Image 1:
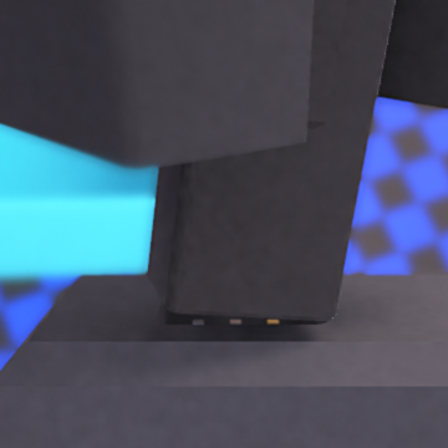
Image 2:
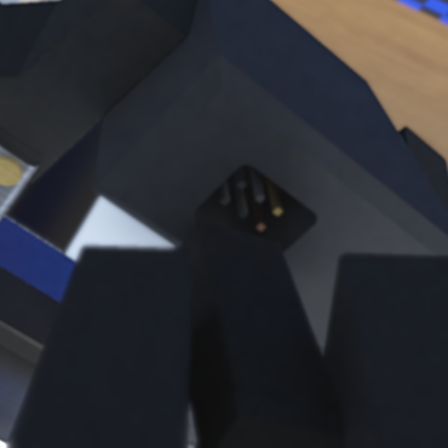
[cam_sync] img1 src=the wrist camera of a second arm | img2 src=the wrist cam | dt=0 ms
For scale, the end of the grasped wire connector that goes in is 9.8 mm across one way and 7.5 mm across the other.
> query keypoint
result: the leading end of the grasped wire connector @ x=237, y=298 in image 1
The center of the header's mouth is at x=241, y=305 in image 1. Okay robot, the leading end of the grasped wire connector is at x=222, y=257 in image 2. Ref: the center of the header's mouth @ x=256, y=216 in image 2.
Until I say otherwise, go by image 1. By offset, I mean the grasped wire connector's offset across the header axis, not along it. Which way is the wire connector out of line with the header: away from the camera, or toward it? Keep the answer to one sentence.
It is out of line toward the camera.

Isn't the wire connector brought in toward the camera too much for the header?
Yes

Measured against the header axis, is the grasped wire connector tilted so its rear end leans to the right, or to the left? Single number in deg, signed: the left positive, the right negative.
-8

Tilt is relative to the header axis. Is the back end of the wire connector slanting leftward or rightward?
It slants rightward.

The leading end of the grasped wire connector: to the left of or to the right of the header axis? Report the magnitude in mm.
Left, 0.3 mm

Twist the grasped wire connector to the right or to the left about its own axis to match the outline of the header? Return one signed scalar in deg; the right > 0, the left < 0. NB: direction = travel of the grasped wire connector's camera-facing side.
-15

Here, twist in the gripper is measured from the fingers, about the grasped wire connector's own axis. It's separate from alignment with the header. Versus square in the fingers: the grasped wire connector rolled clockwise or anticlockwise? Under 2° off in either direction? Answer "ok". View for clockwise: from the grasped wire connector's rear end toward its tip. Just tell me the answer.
Clockwise
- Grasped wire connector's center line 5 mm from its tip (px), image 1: x=249, y=213
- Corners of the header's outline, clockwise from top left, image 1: x=165, y=288, x=316, y=288, x=330, y=325, x=153, y=325
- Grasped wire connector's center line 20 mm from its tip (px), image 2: x=271, y=431
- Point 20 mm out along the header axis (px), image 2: x=286, y=366
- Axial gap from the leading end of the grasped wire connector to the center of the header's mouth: 1.8 mm
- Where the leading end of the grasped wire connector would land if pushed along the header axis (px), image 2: x=221, y=245
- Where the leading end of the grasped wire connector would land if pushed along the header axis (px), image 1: x=237, y=328

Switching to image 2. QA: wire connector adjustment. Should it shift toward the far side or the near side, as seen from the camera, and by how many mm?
Near side, 2.9 mm

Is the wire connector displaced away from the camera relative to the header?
Yes

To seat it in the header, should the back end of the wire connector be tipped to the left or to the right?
left

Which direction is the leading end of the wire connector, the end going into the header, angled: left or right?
left
